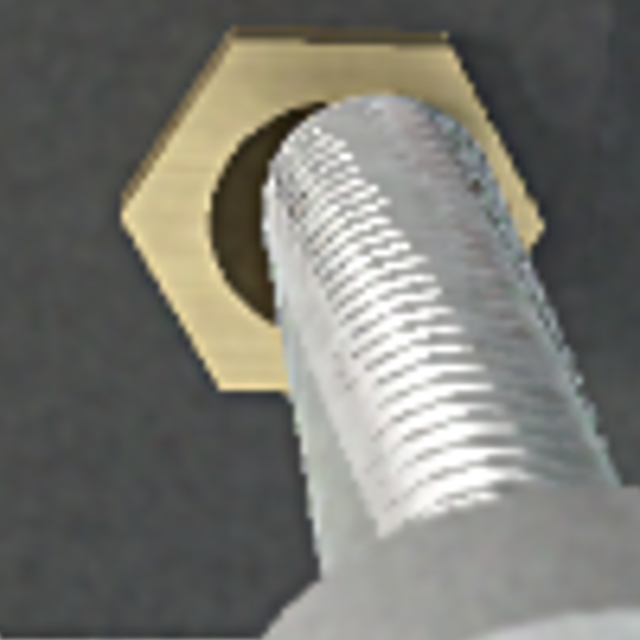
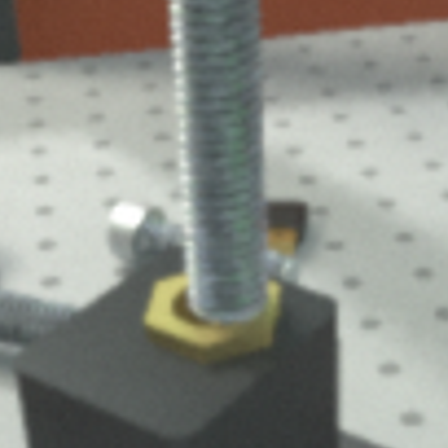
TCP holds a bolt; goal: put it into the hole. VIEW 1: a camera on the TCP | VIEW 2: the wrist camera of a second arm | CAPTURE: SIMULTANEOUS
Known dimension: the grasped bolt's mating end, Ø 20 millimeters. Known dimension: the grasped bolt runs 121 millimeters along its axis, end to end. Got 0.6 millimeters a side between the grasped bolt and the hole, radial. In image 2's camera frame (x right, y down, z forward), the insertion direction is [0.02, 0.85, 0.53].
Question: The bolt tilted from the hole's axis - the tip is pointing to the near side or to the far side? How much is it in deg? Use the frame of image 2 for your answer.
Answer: 1° to the far side
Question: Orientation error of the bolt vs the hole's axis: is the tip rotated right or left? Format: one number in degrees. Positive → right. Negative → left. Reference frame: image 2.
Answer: -1
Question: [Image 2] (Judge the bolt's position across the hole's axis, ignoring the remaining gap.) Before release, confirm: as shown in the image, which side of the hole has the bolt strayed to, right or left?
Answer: Right
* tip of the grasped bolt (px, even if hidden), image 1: x=377, y=200
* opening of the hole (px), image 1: x=334, y=221
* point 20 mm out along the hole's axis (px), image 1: x=349, y=300
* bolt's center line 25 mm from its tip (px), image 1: x=406, y=299
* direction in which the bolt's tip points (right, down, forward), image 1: [-0.15, -0.29, 0.94]
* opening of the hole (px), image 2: x=213, y=303
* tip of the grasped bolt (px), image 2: x=229, y=302
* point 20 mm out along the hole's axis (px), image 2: x=208, y=234
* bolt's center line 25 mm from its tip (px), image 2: x=225, y=216
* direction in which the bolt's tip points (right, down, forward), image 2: [0.01, 0.84, 0.54]
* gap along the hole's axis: 0 mm
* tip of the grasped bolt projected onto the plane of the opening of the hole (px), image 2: x=229, y=303
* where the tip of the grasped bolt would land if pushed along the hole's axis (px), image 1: x=377, y=199
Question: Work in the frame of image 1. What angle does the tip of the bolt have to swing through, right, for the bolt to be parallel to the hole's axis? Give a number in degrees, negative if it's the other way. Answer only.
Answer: 1
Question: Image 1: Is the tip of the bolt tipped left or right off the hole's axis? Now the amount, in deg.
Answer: 1° left
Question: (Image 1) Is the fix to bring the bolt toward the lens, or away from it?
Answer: Away from the lens, 1 mm.
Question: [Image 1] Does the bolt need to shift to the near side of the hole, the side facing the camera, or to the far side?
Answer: far
